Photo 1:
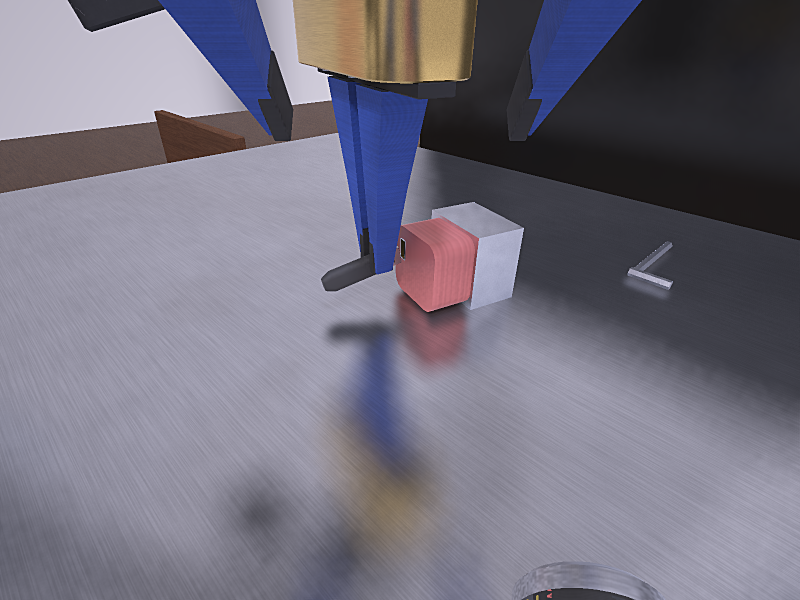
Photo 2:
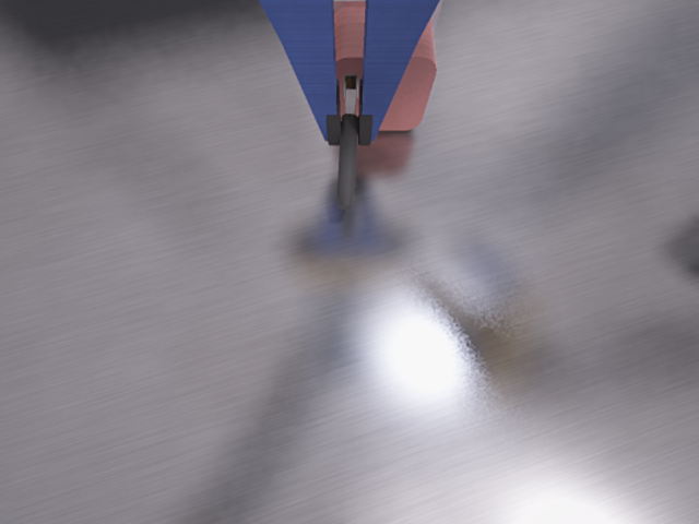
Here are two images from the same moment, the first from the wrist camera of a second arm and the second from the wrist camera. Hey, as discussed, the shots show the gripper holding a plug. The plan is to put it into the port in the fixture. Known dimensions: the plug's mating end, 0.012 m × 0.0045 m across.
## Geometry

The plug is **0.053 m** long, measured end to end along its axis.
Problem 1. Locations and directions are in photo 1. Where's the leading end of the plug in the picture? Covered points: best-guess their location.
(398, 253)

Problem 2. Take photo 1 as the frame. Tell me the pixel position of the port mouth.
(402, 249)

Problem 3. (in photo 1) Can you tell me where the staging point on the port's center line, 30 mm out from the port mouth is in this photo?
(361, 258)

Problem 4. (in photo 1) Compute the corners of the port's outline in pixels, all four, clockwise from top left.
(401, 238), (405, 241), (404, 259), (400, 256)

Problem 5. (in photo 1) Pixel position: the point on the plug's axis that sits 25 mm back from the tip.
(364, 267)

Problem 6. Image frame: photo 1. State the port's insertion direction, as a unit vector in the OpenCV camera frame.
[0.88, -0.25, 0.41]

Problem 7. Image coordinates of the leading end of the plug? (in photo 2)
(351, 96)

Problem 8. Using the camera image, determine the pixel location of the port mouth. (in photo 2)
(351, 87)

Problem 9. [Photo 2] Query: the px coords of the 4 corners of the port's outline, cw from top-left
(345, 75), (356, 75), (356, 97), (345, 97)

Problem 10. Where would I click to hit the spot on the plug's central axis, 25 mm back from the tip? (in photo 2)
(348, 147)

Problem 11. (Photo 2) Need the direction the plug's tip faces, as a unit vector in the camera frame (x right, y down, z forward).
[0.05, -1.00, 0.06]

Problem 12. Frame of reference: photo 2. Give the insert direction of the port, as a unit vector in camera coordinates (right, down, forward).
[0.00, -0.96, 0.28]

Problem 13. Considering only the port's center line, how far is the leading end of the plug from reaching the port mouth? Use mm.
3.1 mm

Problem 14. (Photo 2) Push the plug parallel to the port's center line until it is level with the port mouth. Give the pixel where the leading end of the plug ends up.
(351, 91)

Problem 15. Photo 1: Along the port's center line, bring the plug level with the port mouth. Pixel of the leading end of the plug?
(403, 252)

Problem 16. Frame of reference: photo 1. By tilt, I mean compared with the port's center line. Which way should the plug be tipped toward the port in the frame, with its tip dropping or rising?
dropping

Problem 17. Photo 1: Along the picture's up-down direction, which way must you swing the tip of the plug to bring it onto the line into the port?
Downward

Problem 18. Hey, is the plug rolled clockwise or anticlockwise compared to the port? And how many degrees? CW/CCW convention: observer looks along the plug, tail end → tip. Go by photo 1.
0 degrees

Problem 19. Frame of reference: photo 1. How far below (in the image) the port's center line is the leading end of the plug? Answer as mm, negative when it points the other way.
2.1

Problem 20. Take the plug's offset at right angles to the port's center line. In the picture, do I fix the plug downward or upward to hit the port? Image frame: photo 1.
Fix it upward in the picture.

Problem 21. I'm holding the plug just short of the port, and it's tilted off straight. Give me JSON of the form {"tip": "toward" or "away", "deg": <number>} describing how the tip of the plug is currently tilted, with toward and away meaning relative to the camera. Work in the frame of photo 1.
{"tip": "toward", "deg": 9}

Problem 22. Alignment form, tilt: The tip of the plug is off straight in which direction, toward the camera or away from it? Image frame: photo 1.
The tip is off straight by 9° toward the camera.

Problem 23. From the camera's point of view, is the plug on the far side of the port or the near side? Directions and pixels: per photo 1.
The far side
